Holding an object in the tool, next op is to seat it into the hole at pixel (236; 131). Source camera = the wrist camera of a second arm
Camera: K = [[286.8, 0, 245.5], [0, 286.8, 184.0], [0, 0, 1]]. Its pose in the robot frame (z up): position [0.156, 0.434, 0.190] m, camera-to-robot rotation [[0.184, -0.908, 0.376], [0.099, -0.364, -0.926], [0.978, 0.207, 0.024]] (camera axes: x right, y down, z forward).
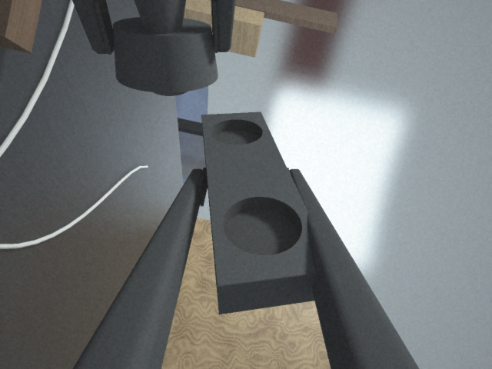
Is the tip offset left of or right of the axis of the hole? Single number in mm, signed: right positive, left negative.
-30.6
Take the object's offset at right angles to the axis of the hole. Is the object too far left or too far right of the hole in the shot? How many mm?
Left, 30.6 mm
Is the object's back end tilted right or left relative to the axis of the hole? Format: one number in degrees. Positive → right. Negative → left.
2
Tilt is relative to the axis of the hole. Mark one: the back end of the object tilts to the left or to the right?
right
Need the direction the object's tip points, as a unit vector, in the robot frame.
[-0.49, -0.87, 0.12]
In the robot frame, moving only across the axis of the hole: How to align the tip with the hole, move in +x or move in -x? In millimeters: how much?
+x, 11.4 mm
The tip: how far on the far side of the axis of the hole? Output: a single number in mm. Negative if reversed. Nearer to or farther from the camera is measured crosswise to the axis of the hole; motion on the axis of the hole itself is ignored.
-3.0
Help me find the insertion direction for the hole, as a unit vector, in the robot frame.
[-0.48, -0.87, 0.15]
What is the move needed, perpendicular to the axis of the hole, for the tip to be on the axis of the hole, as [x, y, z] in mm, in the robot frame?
[11.4, -1.2, 28.5]
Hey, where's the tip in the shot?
(170,89)
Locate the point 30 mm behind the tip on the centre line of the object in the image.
(162,12)
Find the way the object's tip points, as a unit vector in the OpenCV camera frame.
[-0.06, 0.78, 0.62]
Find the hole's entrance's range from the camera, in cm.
15.4 cm
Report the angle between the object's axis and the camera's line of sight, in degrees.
70 deg
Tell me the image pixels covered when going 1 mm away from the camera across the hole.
0.9
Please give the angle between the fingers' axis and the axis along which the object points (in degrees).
2 deg
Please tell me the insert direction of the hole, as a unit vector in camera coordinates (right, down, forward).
[-0.02, 0.78, 0.63]
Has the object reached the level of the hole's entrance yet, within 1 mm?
No
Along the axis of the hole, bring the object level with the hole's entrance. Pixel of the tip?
(177,136)
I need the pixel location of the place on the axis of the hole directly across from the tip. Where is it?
(236,84)
